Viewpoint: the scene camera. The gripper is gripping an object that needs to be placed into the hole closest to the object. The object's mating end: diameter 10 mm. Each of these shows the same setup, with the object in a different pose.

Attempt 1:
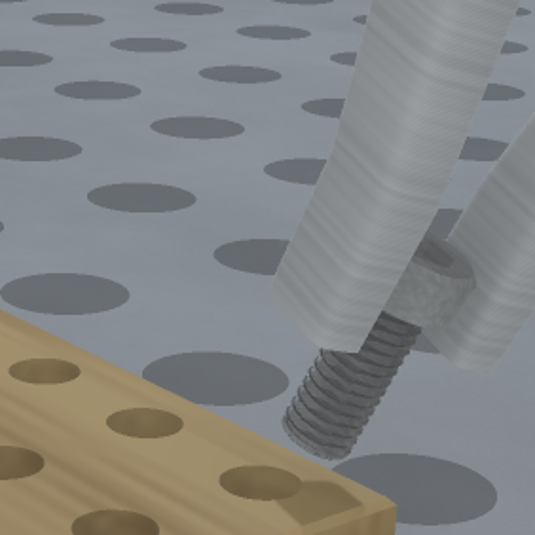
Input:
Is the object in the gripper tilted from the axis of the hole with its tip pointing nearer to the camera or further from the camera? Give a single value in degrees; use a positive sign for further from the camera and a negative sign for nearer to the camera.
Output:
5
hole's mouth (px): (260, 482)
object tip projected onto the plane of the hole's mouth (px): (311, 481)

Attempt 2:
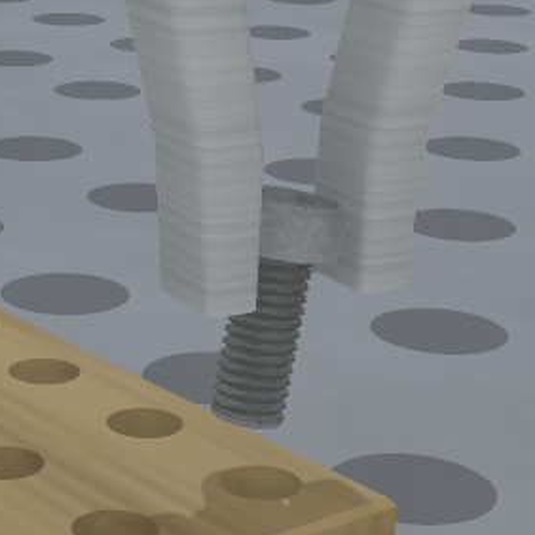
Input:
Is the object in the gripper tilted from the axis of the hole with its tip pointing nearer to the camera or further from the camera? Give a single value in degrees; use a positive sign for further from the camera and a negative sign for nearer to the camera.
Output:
-6
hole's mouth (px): (260, 482)
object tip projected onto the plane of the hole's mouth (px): (243, 468)
